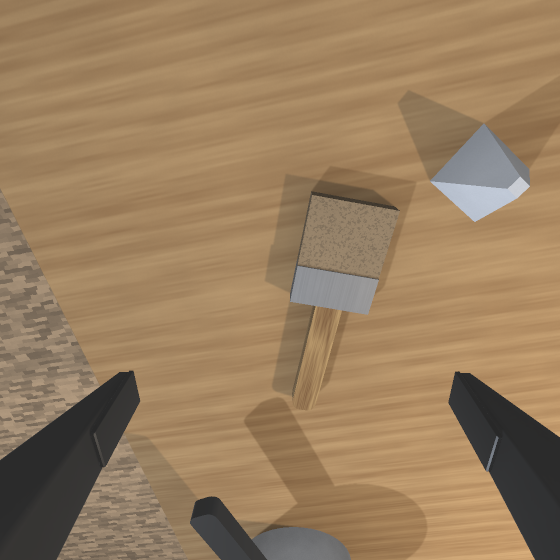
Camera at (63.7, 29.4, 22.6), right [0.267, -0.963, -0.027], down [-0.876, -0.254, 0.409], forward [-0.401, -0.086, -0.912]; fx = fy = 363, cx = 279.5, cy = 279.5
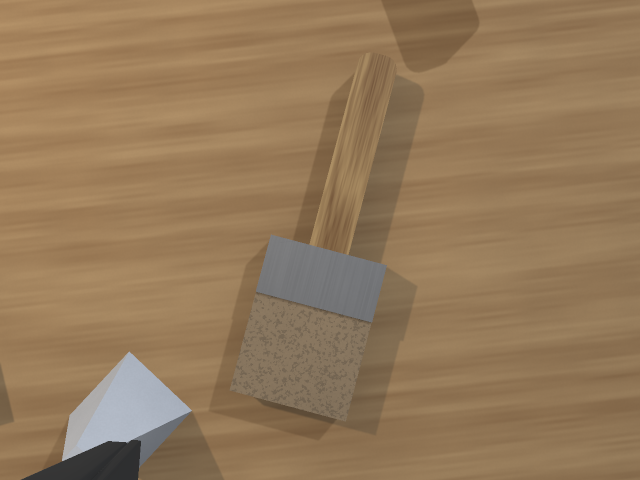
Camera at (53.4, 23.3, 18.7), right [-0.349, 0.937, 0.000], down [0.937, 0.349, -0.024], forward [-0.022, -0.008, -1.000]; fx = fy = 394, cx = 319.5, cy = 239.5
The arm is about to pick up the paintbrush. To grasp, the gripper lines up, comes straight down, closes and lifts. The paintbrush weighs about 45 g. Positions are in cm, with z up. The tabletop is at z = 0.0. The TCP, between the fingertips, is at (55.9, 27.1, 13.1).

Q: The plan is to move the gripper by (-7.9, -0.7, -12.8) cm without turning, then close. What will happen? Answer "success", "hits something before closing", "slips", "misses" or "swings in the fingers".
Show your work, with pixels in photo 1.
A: Open fingertips: (200, 352) and (340, 353)
Their height above the table: 0.3 cm
Way in: clear.
The fingers overlap it by 0.9 cm from their tips.
Width at the pads: 2.7 cm
Once gripped, the pads press on it head-on.
Weight: about 45 g
Center of mass: (330, 294), 5.1 cm horizontally from the middle of where it's gripped
The pads can hold that.
Answer: success

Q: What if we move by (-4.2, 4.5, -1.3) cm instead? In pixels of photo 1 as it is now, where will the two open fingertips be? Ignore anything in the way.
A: (27, 417) and (285, 419)

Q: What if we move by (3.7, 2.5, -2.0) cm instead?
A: (98, 246) and (408, 244)
